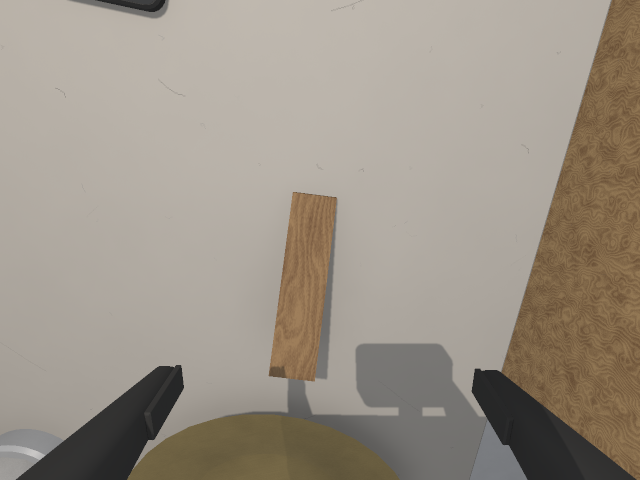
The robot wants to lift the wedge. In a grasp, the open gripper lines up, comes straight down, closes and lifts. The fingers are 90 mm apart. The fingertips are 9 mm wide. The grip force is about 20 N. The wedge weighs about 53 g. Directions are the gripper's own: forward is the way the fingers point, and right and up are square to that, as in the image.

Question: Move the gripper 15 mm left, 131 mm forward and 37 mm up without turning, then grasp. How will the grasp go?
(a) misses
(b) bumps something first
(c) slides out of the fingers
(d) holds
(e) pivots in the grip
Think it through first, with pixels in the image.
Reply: Open fingertips: (233, 195) and (373, 196)
Their height above the table: 19 mm
Way in: clear.
Between the pads: nothing. They close 15 mm short of it.
Answer: a

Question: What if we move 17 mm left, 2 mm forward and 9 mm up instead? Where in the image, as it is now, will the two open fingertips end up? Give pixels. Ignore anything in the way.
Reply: (127, 345) and (417, 349)

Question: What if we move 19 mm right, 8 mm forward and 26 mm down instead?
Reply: (251, 425) and (508, 428)

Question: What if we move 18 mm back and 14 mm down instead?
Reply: (162, 461) and (493, 466)

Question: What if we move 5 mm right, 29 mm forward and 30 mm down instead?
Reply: (229, 393) and (447, 396)
